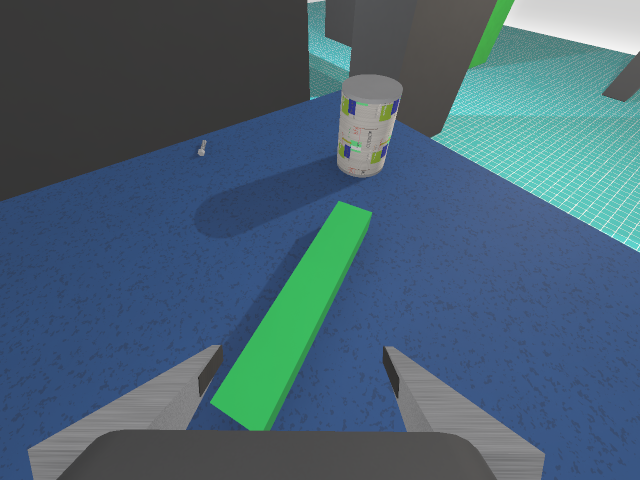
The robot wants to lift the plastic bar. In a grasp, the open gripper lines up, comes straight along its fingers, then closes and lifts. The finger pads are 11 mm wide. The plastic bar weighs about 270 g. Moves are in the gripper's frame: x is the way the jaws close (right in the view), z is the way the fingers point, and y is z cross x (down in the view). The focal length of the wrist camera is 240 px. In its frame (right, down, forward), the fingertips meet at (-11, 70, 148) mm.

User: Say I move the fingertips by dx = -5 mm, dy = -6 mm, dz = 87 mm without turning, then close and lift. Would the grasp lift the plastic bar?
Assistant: Yes

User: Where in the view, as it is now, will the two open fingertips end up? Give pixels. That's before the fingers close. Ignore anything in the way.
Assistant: (253, 292) and (355, 293)

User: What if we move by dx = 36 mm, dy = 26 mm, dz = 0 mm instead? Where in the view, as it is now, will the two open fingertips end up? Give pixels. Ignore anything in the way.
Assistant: (281, 390) and (437, 392)

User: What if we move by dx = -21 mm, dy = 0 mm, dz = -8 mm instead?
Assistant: (182, 360) and (351, 362)

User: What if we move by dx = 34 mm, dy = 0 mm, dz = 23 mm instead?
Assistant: (283, 332) and (421, 334)

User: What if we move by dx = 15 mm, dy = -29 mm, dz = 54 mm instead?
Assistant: (265, 280) and (385, 281)

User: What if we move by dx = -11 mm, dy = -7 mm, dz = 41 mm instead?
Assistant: (229, 312) and (356, 313)

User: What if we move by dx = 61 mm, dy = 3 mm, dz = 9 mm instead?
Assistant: (321, 348) and (472, 349)

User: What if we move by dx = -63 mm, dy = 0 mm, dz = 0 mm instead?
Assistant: (120, 351) and (280, 353)

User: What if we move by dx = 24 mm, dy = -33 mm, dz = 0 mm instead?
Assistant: (260, 301) and (425, 302)
